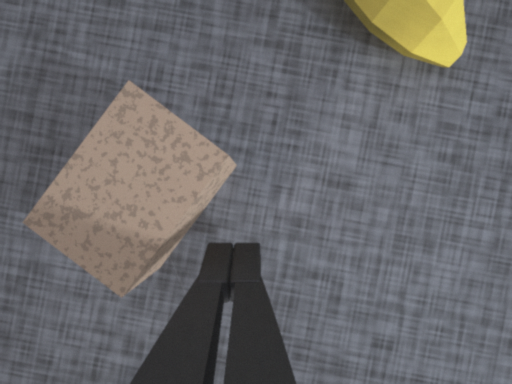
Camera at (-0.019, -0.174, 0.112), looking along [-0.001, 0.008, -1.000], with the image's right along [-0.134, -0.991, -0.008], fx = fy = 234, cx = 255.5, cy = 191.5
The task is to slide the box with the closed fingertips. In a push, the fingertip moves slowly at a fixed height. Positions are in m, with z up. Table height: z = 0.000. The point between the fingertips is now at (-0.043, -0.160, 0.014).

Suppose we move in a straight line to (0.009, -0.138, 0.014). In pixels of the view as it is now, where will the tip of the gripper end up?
(164, 136)

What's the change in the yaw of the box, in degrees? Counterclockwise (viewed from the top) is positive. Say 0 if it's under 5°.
36
